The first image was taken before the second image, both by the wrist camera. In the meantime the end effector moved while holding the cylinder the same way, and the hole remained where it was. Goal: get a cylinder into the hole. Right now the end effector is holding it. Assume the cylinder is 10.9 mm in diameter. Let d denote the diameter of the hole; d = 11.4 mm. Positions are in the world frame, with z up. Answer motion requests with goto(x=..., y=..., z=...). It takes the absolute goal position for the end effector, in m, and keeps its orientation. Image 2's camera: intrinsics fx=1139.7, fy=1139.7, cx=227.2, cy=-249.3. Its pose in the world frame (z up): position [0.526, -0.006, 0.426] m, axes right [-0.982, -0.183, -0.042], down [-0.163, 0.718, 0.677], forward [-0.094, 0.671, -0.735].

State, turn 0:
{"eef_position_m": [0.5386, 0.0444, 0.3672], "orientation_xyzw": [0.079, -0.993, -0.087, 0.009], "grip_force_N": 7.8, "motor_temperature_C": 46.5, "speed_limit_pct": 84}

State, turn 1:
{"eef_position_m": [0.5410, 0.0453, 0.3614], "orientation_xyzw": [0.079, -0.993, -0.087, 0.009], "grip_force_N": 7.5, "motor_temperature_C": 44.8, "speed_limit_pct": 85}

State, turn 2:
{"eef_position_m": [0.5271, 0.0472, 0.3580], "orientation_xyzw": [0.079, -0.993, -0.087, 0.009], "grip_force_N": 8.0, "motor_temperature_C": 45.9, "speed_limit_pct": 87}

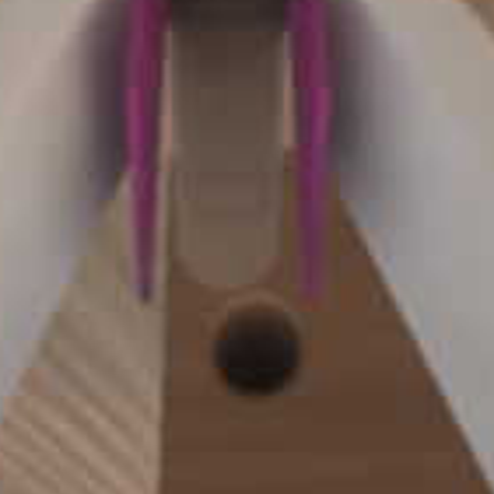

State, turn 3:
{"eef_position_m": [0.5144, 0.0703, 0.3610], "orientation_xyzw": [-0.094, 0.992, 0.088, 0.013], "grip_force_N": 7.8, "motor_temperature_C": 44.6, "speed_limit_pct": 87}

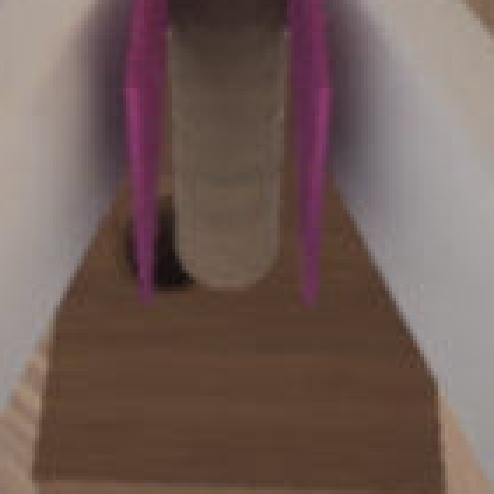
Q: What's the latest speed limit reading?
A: 87%

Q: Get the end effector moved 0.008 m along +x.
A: goto(x=0.5224, y=0.0703, z=0.3610)

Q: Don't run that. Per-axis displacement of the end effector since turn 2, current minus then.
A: [-0.0127, 0.0231, 0.0030]
